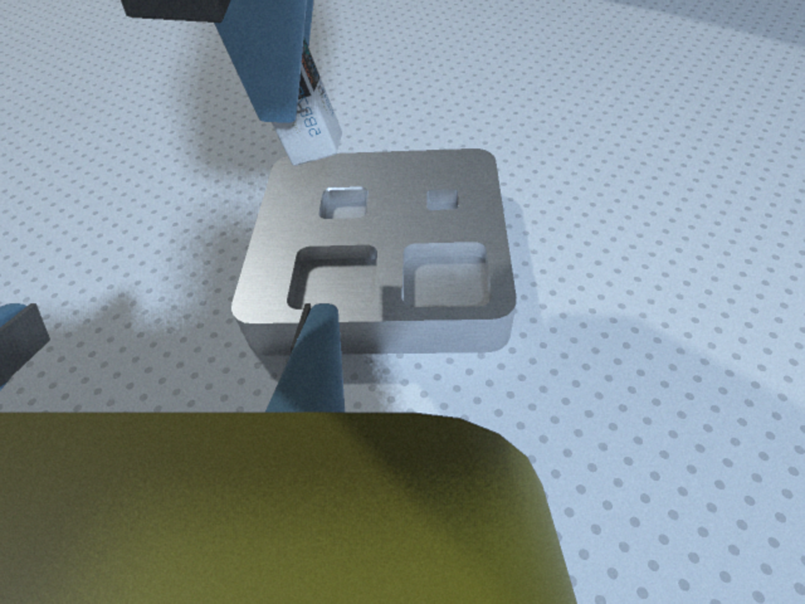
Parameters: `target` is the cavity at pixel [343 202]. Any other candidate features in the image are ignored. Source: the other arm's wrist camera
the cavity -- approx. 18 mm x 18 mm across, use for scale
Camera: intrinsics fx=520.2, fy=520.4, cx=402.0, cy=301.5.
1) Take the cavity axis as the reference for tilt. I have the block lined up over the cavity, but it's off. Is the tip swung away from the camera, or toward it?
Toward the camera.
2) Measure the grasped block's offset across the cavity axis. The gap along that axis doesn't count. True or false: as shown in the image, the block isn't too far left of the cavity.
False
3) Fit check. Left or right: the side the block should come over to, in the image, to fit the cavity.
Right
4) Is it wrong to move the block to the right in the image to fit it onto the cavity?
No
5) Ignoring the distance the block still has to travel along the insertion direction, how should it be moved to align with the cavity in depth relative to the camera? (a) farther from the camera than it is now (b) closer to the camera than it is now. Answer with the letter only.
a
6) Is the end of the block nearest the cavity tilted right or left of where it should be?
right
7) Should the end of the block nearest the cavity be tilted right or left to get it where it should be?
left
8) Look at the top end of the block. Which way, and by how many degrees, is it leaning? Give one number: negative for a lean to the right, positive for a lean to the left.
+11.7°
